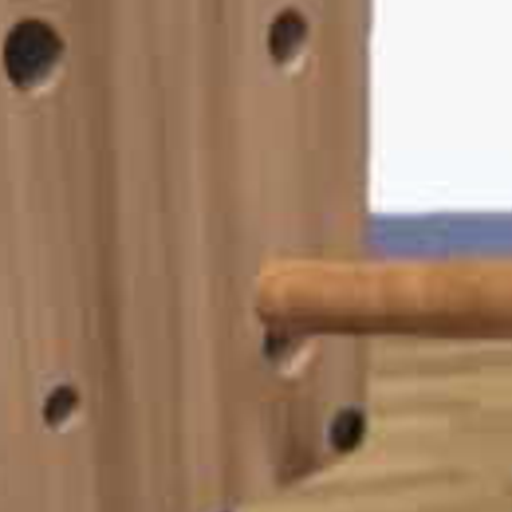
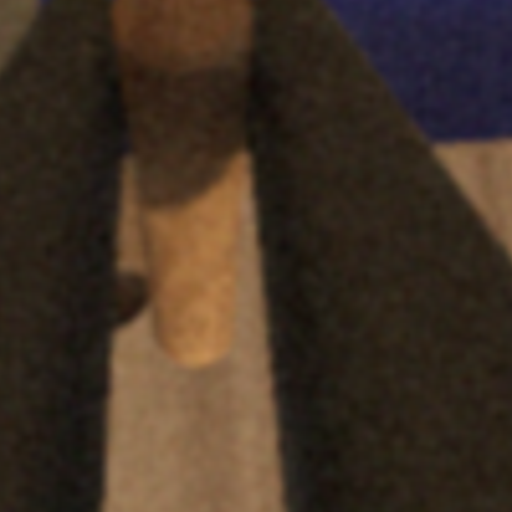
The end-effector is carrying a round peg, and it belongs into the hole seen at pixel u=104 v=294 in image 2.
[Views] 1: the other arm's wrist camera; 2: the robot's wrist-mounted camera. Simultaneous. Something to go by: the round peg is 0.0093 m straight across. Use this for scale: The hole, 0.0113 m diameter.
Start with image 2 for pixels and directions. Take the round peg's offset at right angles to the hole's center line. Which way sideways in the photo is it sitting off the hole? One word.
right

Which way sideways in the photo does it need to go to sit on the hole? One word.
left

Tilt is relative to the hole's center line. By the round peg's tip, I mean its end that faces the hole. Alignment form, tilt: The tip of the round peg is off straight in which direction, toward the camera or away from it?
The tip is off straight by 11° away from the camera.

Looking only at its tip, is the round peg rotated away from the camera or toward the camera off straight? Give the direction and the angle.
Away from the camera, 11°

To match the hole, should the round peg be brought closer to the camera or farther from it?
Farther

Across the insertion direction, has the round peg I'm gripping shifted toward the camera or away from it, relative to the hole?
It has shifted toward the camera.
